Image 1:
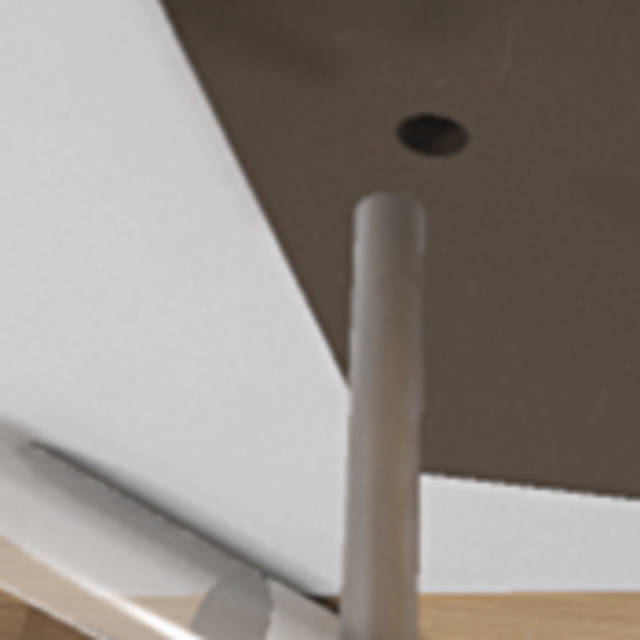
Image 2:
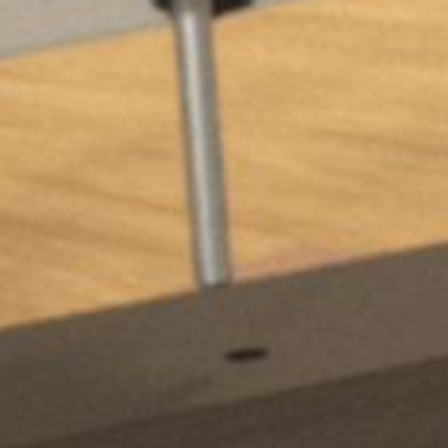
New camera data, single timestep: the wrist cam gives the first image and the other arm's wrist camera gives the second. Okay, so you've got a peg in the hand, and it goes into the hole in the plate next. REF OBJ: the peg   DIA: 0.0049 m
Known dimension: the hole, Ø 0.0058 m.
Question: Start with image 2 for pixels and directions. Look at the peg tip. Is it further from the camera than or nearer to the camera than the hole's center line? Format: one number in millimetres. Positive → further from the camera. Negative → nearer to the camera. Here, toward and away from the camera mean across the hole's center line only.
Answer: -2.2
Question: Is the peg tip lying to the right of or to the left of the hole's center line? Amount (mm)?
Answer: 3.2 mm left
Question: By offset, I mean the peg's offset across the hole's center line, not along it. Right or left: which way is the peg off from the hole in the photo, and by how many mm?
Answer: Left, 3.2 mm
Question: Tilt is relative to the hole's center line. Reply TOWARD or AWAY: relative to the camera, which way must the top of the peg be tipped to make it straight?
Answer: TOWARD
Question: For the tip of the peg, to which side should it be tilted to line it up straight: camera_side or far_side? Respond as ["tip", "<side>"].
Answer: ["tip", "far_side"]
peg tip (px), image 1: [390, 202]
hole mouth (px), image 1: [432, 135]
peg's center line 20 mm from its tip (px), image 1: [383, 436]
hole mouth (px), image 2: [246, 354]
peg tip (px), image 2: [213, 287]
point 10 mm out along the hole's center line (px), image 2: [238, 279]
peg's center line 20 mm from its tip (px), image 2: [200, 128]
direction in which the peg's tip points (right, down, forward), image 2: [0.07, 0.99, 0.13]
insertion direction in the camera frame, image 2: [0.09, 0.96, 0.27]
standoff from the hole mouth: 9.9 mm
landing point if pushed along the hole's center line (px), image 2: [221, 362]
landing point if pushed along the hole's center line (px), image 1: [410, 107]
